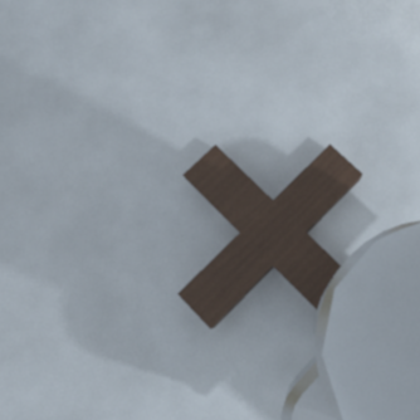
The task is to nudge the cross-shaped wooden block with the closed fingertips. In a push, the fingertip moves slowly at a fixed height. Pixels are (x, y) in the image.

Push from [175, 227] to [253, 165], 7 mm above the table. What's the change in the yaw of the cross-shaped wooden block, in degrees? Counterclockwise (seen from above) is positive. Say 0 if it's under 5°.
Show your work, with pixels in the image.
In the image, it goes mostly right.
The center of mass is at [273, 233].
The push's line passes above the center of mass.
Pushing right, above the center of mass, turns it clockwise.
Answer: -36
